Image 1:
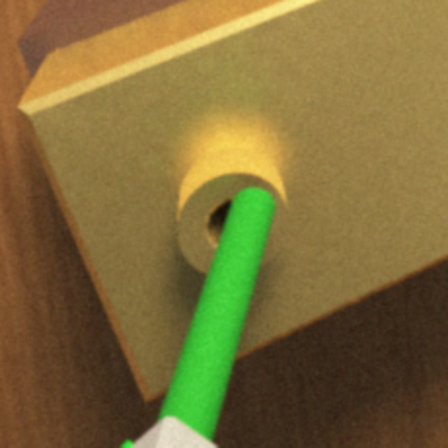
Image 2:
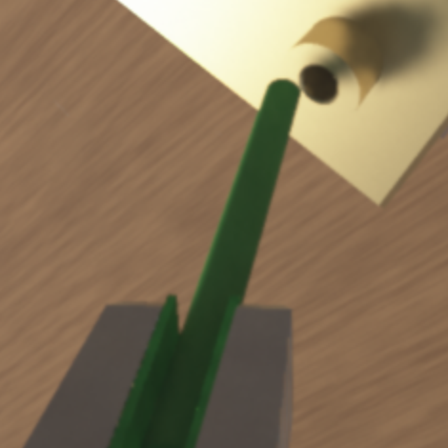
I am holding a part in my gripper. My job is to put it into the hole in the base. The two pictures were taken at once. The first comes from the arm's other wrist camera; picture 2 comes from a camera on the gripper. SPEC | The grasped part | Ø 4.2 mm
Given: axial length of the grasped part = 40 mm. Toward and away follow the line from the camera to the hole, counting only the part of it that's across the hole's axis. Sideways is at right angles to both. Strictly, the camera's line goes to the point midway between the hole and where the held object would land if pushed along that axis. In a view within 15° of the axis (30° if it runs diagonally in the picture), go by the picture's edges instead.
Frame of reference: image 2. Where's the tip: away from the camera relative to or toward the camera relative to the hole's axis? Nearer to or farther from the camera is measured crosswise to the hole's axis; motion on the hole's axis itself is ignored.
Away
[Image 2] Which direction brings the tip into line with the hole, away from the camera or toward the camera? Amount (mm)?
2.3 mm toward
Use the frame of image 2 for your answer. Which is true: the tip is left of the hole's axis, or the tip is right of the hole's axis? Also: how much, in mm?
2.5 mm left
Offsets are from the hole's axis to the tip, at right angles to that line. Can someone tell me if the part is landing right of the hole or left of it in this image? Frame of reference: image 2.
It's landing left of it.
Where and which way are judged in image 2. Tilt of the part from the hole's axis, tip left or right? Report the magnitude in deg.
16.7° left
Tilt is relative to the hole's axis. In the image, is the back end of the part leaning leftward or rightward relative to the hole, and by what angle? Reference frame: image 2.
Rightward, 16.7°
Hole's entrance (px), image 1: [233, 225]
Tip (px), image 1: [253, 206]
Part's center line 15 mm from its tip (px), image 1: [217, 324]
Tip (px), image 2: [283, 92]
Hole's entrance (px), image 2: [318, 84]
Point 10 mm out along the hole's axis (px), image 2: [273, 137]
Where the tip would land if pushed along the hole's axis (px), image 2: [293, 81]
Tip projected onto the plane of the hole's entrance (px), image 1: [252, 195]
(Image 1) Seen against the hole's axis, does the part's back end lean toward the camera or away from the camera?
Away
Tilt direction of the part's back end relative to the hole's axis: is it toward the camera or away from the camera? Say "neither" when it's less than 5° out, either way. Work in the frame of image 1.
Away
